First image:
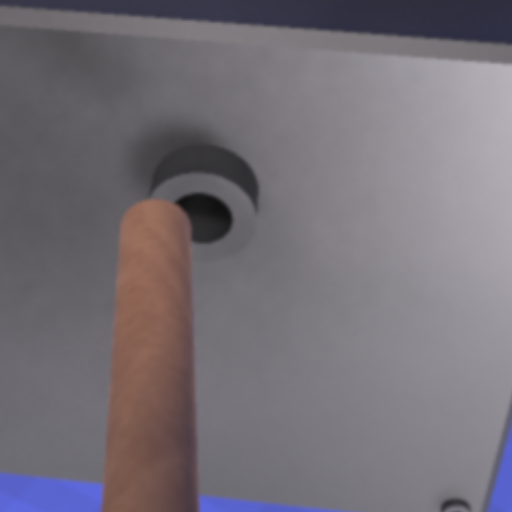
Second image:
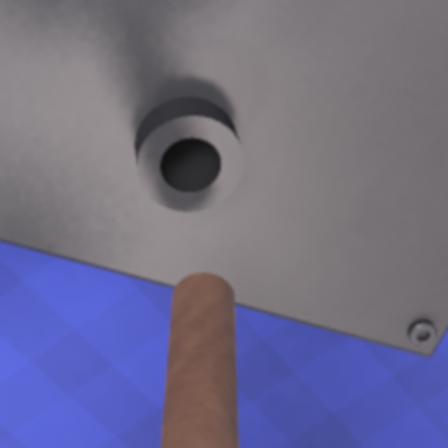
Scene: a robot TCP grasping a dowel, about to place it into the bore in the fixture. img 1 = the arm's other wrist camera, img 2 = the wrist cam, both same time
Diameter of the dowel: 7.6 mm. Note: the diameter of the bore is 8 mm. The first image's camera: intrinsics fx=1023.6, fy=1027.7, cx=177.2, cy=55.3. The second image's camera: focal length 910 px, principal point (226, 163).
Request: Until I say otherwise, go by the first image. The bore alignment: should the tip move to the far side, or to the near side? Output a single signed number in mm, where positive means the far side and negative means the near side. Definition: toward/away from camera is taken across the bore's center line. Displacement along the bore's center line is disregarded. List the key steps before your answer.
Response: The first image: tip at (155, 228), bore at (201, 218)
The second image: tip at (203, 298), bore at (190, 165)
Let g be the gap along the axis, d the offset away from the first image's camera, and s the offset to the right in the first image
s ≈ -5.0 mm
In the first image it looks 1.8 mm out along the axis: 0.63 g + 0.78 d + 0.02 s = 1.8
In the second image it looks 15.9 mm out along the axis: 0.47 g - 0.69 d - 0.55 s = 15.9
Solving: g = 14.4 mm, d = -9.2 mm
Final answer: 9.2

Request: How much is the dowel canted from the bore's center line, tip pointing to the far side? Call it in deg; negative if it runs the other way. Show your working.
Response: Tip at (155, 228)
30 mm back along its center line: (151, 453)
If it were straight, that would be at (108, 462)
The difference has a component of 14.2 px to the near side
At about 8.19 px/mm, that's 14.2 / 8.19 = 1.7 mm
Its back end leans asin(1.7 / 30) = 3° that way, so its tip points to the far side
Final answer: 3
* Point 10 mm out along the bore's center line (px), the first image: (193, 273)
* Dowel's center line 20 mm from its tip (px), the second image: (200, 416)
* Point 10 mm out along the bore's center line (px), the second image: (199, 204)
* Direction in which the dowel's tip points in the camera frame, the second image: [-0.01, -0.46, 0.89]
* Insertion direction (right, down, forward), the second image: [-0.13, -0.46, 0.88]
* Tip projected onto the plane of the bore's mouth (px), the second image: (191, 235)
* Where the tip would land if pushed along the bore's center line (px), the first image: (170, 151)
